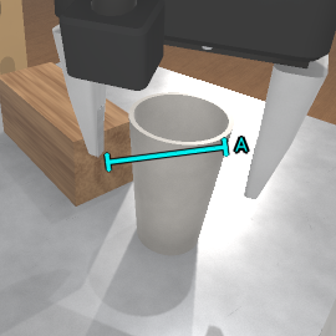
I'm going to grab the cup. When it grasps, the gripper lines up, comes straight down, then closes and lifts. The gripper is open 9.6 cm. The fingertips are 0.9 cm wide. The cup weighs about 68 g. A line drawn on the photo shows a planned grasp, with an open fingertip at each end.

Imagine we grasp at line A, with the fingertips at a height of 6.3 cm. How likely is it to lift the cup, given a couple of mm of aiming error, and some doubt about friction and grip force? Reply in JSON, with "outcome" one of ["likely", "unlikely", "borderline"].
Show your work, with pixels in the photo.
Open fingertips: [107, 162] and [225, 146]
Way in: clear.
The fingers overlap it by 4.5 cm from their tips.
Width at the pads: 6.4 cm
Once gripped, the pads press on it about 20° from head-on.
Weight: about 68 g
Center of mass: [173, 180], 1.9 cm horizontally from the middle of where it's gripped
The pads can hold that.
Answer: {"outcome": "likely"}
